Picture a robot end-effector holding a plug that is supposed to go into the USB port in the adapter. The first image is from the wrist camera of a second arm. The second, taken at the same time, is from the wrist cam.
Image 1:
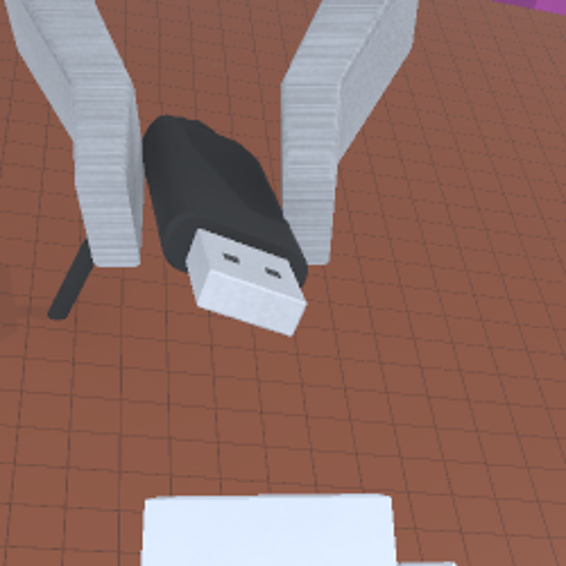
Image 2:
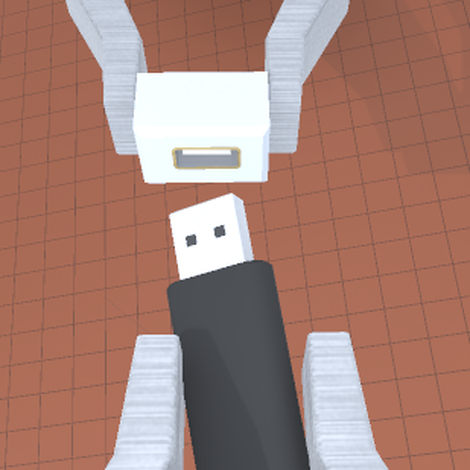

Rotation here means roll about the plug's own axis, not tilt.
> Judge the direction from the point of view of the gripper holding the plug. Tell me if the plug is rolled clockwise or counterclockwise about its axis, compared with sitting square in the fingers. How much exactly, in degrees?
24 degrees counterclockwise
